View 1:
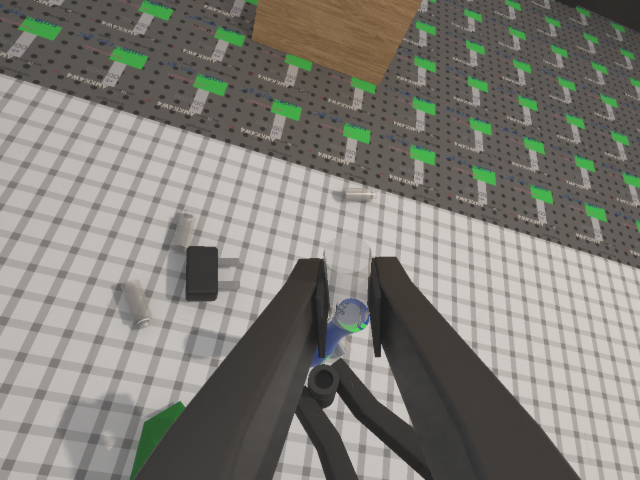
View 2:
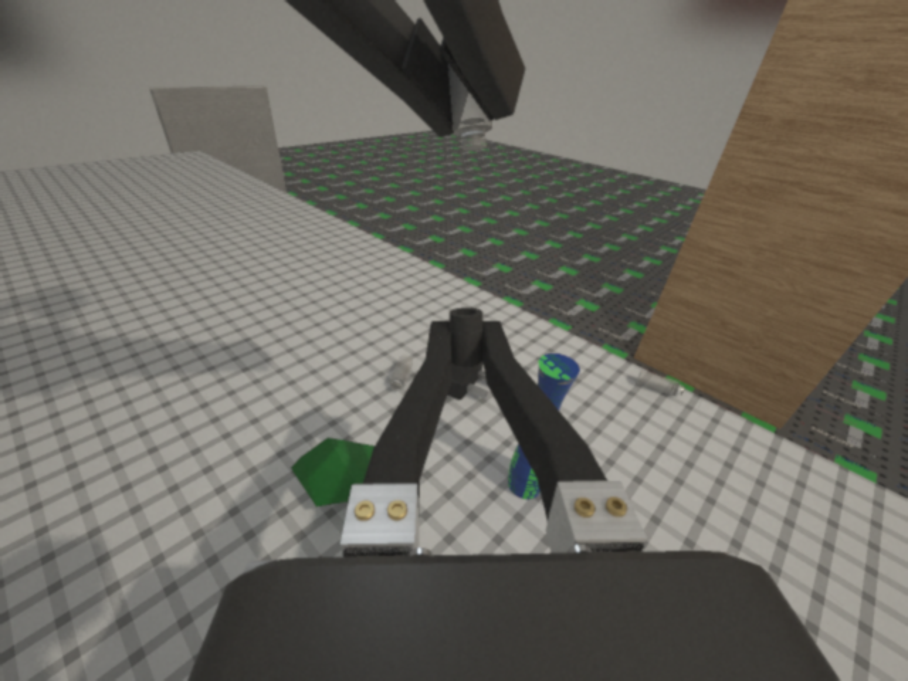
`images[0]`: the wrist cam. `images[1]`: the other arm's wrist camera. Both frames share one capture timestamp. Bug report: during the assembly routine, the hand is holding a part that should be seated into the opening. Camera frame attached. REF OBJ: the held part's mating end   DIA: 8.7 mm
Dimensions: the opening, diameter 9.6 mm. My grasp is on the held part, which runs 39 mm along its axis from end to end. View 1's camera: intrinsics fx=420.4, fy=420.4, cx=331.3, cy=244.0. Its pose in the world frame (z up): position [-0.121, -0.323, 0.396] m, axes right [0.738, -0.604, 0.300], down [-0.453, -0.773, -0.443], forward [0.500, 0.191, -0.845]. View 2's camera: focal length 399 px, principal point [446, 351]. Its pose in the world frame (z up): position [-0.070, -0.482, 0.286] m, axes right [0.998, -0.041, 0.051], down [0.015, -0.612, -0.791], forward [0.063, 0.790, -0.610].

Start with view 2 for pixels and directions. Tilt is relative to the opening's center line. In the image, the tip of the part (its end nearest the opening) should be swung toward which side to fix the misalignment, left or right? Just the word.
left

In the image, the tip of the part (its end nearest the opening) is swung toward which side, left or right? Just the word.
right

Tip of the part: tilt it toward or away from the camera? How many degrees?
Away, 6°

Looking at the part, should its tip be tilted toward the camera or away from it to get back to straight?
away

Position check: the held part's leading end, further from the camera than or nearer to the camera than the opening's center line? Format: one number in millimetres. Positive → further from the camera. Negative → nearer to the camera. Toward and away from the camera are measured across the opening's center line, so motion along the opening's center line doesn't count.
-4

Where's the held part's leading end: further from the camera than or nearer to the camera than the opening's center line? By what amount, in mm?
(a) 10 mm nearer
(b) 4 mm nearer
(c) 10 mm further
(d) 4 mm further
b
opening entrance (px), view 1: [323, 379]
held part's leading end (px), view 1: [348, 319]
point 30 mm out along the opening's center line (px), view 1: [328, 354]
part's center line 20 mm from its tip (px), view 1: [348, 289]
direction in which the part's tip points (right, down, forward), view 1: [0.04, 0.64, 0.77]
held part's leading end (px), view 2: [474, 147]
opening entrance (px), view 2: [465, 311]
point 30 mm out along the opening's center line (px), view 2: [465, 242]
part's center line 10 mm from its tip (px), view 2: [472, 117]
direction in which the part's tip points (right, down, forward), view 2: [0.09, 0.96, 0.27]
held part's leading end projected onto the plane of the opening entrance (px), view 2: [474, 314]
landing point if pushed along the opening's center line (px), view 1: [333, 380]

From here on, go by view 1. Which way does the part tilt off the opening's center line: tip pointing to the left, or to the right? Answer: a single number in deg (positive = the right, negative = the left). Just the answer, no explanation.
7

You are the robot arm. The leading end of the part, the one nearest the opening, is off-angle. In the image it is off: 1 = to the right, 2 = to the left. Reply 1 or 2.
1
